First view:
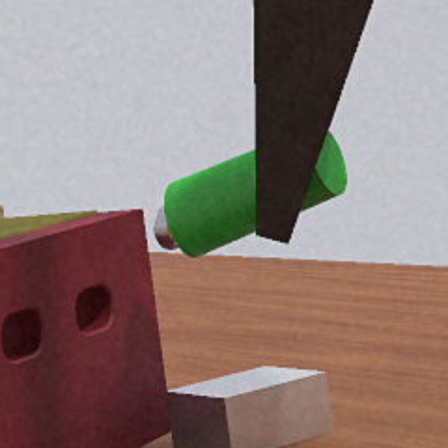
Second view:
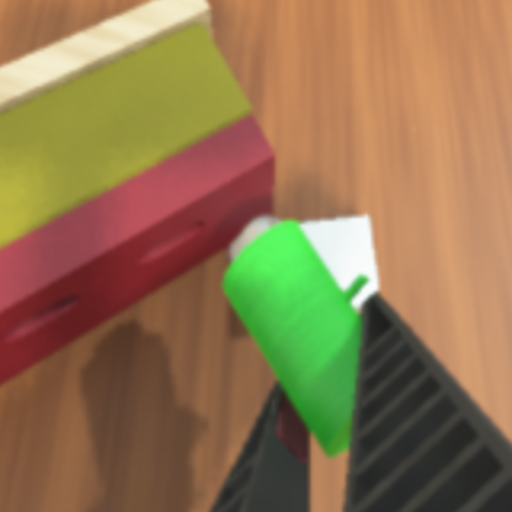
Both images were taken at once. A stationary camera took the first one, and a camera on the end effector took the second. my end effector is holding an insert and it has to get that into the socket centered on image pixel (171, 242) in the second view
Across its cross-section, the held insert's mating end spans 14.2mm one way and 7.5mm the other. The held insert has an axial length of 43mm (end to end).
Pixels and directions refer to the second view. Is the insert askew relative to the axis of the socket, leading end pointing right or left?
Left
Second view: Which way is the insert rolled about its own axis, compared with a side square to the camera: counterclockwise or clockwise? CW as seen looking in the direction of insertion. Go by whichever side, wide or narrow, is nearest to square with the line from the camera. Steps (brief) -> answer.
Across its leading end, its midline runs from [230, 257] to [268, 215]
Square to the camera, that would run from [225, 255] to [272, 218]
So it's rolled about 22° counterclockwise
Final answer: Counterclockwise
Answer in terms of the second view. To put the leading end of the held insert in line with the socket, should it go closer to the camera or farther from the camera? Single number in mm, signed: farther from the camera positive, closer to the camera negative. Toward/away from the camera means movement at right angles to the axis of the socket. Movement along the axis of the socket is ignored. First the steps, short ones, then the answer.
The second view: leading end at [249, 236], socket at [171, 242]
The first view: leading end at [163, 228], socket at [95, 309]
Let g be the gap along the axis, d the offset away from the second view's camera, and s the offset to the right in the second view
s ≈ 15.5 mm
In the second view it looks 7.5 mm out along the axis: 0.96 g + 0.27 d - 0.01 s = 7.5
In the first view it looks -17.2 mm across the axis (down is positive): 0.98 d - 0.21 s = -17.2
Solving: g = 12.0 mm, d = -14.2 mm
Final answer: 14.2
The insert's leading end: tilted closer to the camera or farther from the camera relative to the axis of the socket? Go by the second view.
Farther
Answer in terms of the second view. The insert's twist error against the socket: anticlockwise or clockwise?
The twist error is anticlockwise.
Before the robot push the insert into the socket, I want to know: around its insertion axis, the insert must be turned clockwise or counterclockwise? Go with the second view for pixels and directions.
Clockwise
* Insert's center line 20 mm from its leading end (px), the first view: [239, 196]
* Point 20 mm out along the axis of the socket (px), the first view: [174, 305]
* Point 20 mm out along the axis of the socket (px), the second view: [208, 323]
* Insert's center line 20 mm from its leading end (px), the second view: [298, 313]
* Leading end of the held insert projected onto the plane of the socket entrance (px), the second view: [224, 189]
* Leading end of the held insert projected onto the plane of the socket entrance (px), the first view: [117, 231]
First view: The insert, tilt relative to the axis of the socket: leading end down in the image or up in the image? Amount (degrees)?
16 degrees down
